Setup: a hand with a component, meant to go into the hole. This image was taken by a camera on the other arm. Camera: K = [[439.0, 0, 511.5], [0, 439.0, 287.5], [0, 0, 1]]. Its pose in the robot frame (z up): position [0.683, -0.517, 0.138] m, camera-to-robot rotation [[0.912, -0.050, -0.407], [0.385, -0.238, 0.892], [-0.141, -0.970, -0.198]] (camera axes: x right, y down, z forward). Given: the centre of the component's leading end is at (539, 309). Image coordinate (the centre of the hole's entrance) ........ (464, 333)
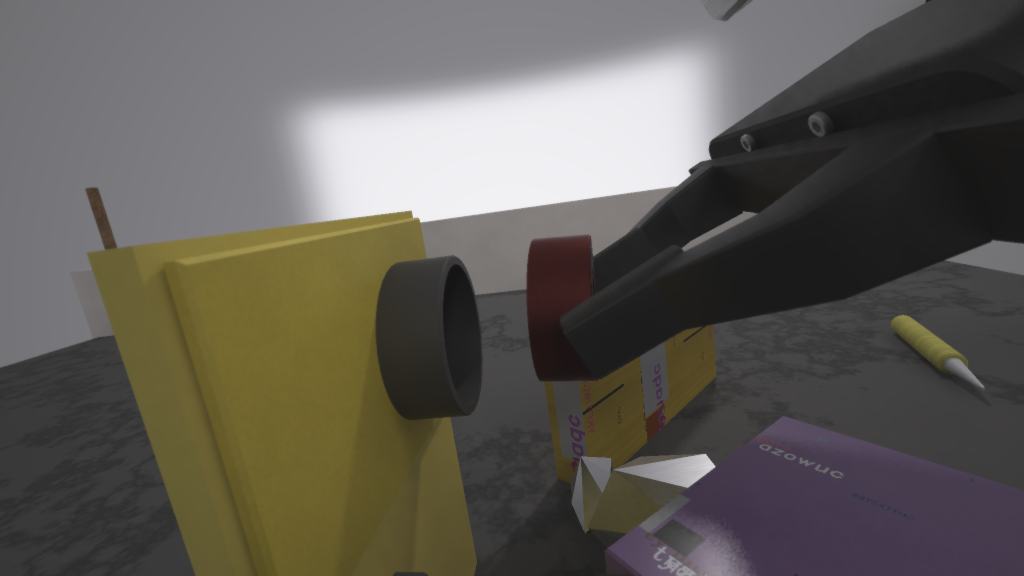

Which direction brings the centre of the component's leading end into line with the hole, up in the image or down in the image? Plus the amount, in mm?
4.4 mm down
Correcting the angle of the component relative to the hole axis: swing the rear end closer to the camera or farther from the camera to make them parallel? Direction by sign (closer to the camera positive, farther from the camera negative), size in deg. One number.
-4.0
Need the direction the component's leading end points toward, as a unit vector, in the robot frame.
[-0.98, -0.20, 0.04]
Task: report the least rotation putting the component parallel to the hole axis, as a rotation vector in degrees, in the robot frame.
[1, -2, 5]
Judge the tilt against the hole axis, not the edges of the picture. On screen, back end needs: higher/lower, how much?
Higher, 3.6°
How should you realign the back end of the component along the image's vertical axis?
Tilt it up
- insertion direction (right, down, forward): [-0.98, 0.12, 0.14]
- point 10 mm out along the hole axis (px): (499, 329)
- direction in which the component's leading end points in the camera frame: [-0.98, 0.06, 0.21]
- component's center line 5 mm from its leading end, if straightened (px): (557, 307)
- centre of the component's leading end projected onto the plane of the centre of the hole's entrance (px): (462, 317)
